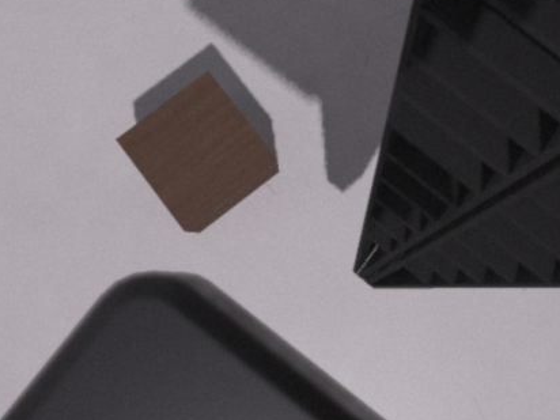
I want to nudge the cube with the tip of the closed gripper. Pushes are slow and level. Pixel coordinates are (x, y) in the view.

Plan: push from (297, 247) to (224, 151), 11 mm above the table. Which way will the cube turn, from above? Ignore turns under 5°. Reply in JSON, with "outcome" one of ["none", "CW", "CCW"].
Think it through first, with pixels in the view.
In the view, it goes mostly up.
The center of mass is at (203, 157).
The push's line passes right of the center of mass.
Pushing up, right of the center of mass, turns it counterclockwise.
Answer: {"outcome": "CCW"}
